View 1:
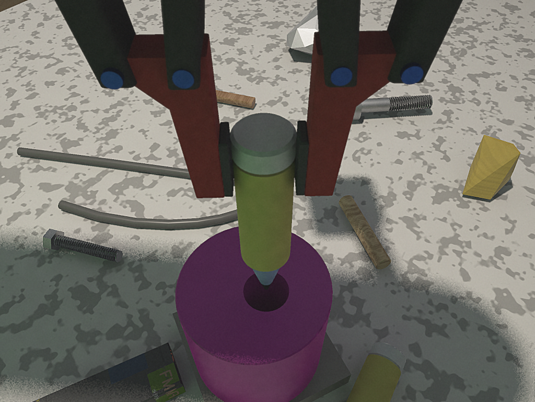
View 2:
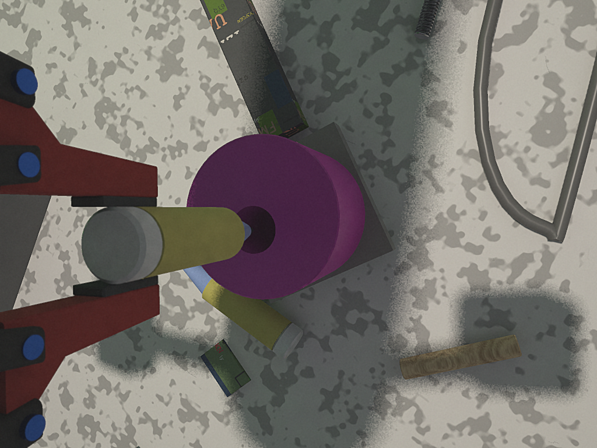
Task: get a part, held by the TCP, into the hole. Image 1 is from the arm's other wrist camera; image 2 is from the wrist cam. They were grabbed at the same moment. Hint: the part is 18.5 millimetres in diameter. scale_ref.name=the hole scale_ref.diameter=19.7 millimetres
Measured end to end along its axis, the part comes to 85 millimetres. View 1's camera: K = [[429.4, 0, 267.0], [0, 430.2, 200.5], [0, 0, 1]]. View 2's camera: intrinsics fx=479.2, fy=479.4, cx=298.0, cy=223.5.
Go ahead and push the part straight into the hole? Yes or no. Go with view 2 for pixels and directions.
Yes. It's lined up and straight, so guide it straight in.
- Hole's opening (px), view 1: (266, 290)
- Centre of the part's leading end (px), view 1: (266, 287)
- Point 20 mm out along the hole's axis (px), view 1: (265, 265)
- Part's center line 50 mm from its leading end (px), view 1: (264, 213)
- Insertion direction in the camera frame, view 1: [0.01, 0.66, 0.75]
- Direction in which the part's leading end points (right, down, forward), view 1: [0.01, 0.66, 0.75]
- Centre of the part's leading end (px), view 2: (251, 230)
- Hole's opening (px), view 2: (253, 229)
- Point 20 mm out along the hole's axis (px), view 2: (232, 232)
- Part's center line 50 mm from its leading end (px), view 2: (187, 237)
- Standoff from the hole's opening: 1.9 mm
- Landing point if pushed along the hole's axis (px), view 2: (253, 230)
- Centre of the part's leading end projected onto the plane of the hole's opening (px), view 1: (266, 290)
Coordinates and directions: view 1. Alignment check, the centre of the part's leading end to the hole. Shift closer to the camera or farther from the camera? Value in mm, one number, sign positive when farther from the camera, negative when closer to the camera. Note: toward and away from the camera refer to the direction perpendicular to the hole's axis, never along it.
-0.2
